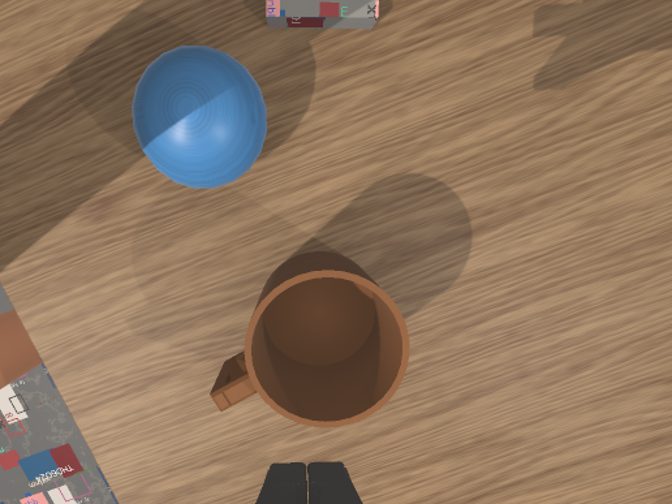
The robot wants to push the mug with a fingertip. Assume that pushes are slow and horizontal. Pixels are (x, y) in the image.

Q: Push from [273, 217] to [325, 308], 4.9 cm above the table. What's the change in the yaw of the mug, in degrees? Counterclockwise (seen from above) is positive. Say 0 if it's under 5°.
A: -25
